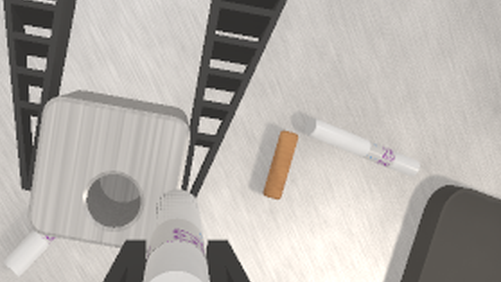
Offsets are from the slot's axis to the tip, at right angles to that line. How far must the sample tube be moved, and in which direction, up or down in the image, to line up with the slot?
0.9 mm up
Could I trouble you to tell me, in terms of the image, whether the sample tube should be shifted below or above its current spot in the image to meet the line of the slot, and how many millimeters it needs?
Above, 0.9 mm
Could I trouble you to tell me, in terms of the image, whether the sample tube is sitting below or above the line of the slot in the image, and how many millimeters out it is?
Below, 0.9 mm
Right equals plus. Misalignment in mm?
16.5 mm
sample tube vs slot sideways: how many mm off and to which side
16.5 mm, right
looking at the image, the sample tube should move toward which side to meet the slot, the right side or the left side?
the left side
